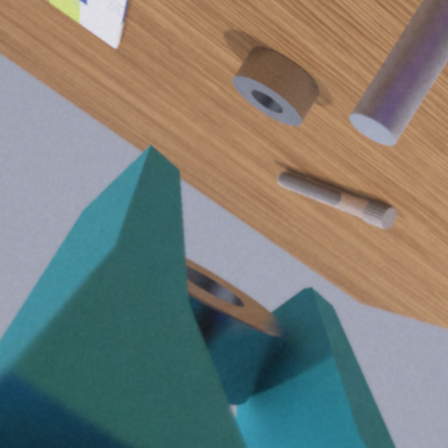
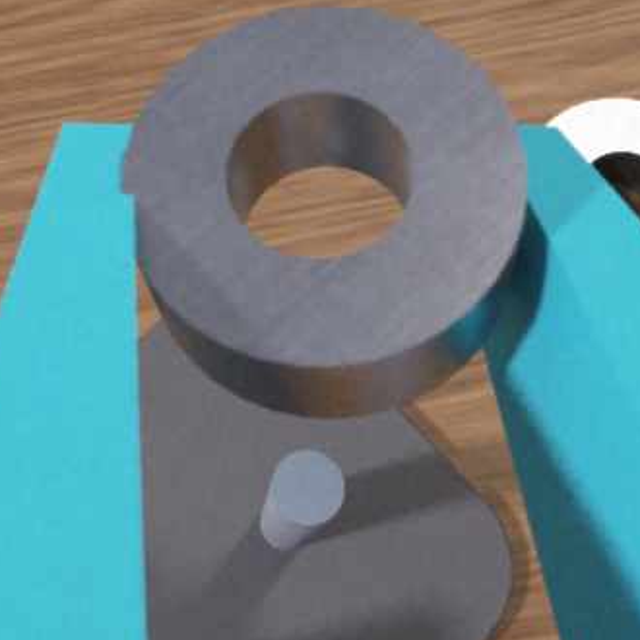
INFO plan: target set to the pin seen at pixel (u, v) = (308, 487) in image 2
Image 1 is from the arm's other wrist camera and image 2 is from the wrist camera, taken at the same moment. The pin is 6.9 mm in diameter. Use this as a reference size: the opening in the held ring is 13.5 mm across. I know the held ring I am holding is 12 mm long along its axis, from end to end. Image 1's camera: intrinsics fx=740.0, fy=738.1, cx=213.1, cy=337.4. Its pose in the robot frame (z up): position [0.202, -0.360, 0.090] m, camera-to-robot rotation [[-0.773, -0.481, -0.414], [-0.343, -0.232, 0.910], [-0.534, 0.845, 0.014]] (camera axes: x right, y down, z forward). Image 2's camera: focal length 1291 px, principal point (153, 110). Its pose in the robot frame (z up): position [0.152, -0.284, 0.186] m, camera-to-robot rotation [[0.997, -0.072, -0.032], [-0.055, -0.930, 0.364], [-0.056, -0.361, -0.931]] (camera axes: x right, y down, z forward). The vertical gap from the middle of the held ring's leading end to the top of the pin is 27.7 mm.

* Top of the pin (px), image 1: (372, 129)
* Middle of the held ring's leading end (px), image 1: (206, 283)
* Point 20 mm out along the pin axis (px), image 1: (289, 260)
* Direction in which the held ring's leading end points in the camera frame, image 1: [0.50, -0.84, -0.20]
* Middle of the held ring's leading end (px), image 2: (326, 241)
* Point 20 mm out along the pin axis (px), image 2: (321, 465)
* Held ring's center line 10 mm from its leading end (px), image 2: (320, 185)
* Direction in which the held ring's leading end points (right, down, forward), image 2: [0.16, 0.50, 0.85]
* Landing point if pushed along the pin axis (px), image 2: (307, 315)
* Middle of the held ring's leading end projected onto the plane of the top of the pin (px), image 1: (305, 126)

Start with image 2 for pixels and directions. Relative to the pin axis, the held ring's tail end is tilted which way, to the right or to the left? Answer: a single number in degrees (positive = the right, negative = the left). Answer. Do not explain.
-6

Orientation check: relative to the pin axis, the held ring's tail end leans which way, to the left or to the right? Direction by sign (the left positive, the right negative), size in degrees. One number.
6

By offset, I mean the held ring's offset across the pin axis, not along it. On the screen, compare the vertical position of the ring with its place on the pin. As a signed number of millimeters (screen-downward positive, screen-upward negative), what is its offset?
-16.6 mm

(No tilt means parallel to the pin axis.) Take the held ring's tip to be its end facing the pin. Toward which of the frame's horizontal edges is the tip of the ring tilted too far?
Toward the bottom edge
